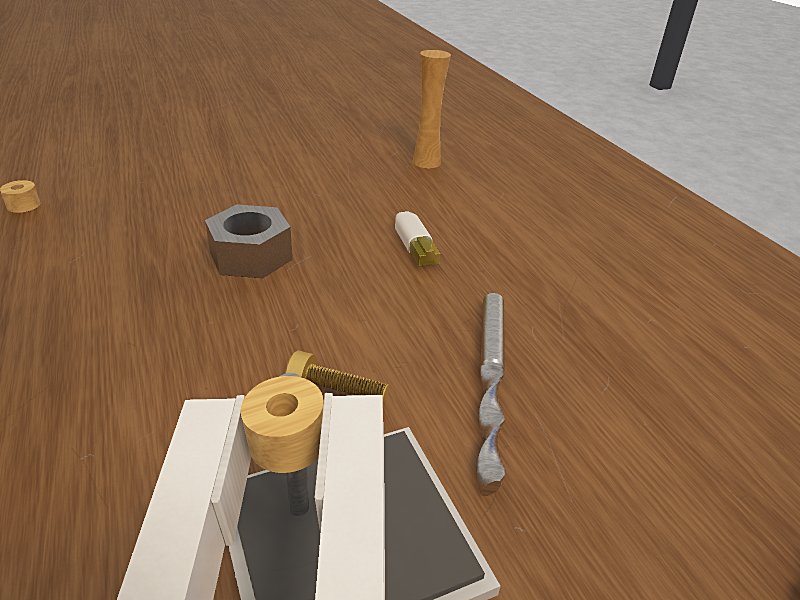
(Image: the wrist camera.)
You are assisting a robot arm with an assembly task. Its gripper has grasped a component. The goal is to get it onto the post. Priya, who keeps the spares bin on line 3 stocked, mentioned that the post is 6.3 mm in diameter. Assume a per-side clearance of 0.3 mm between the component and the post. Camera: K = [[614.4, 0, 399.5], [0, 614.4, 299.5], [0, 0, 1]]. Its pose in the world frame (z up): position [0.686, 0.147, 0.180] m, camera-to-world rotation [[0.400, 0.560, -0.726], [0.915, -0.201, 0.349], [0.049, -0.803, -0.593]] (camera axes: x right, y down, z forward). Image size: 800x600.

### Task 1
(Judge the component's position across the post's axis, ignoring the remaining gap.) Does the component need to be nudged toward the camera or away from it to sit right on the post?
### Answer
Away from it

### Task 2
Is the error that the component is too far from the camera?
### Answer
No

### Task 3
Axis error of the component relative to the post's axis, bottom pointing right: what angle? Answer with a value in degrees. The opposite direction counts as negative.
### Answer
3

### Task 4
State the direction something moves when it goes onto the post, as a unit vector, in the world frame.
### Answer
[0.00, 0.00, -1.00]

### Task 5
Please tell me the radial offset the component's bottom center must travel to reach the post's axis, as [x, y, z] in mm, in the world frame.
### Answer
[-25.2, 6.7, 0.0]
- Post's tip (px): (289, 380)
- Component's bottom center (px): (288, 441)
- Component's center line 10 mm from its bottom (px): (283, 411)
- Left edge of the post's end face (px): (277, 382)
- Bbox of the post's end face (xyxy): [277, 372, 301, 389]
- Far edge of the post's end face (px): (288, 372)
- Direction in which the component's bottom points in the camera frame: [0.01, 0.80, 0.60]
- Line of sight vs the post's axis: 46°
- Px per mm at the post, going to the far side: 2.6
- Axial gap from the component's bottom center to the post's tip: 6.1 mm
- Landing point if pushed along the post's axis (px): (290, 459)
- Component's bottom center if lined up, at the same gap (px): (287, 363)
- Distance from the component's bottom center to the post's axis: 26.1 mm
